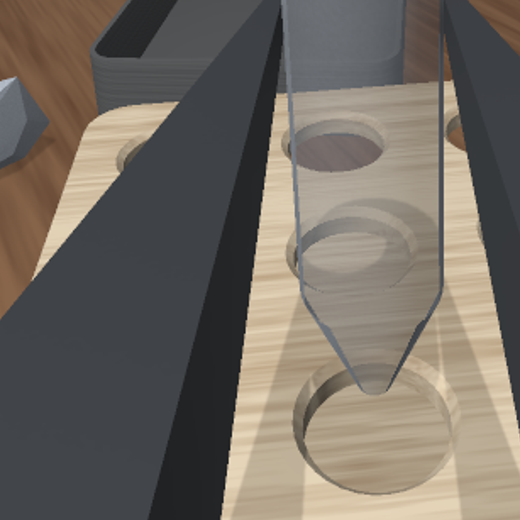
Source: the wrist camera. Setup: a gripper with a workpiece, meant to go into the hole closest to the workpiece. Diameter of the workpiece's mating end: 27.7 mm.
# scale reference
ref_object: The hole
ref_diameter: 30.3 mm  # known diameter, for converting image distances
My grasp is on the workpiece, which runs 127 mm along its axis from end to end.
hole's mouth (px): [376, 415]
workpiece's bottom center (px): [374, 381]
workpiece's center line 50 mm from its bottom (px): [367, 169]
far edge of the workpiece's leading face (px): [374, 367]
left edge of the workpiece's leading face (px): [357, 381]
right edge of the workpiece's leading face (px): [391, 380]
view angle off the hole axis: 41.6°
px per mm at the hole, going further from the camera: 4.2

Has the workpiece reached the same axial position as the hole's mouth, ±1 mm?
no
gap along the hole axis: 8 mm
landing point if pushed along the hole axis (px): [375, 410]

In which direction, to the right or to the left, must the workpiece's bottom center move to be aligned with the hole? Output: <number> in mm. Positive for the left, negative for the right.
0

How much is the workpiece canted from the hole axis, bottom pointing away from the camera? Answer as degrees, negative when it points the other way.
0.1
